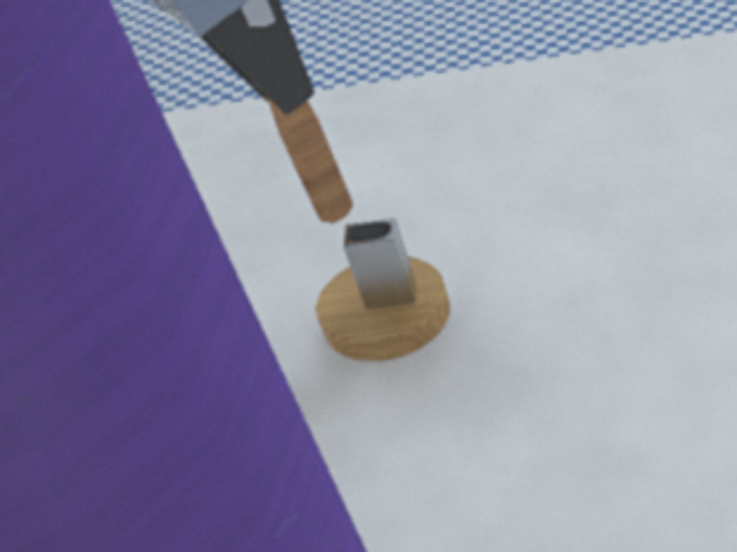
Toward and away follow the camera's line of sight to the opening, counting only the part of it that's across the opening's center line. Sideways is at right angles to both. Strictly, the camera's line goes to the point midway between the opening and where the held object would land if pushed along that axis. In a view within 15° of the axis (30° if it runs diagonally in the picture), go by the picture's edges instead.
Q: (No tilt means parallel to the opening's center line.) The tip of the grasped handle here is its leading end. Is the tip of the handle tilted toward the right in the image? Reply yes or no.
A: yes
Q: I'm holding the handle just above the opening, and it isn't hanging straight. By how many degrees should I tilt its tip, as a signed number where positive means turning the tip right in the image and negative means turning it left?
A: -3°
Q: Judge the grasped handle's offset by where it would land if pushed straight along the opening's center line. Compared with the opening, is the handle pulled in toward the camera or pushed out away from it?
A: Pushed out
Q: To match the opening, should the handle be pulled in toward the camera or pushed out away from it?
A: Pulled in
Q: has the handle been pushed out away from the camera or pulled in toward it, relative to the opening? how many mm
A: pushed out away from the camera, 13 mm
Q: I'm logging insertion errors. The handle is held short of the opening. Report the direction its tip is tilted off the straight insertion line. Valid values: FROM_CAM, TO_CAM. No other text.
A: FROM_CAM
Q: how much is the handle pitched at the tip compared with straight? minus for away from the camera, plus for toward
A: -12°
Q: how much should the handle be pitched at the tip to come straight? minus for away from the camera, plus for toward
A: +12°
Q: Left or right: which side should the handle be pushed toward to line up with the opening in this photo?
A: right
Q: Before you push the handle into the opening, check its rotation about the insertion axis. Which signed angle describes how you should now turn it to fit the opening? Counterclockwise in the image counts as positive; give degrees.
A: -34°
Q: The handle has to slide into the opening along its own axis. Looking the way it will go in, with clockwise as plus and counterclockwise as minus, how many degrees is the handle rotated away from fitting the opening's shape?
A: -34°
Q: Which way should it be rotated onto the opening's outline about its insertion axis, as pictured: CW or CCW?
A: CW
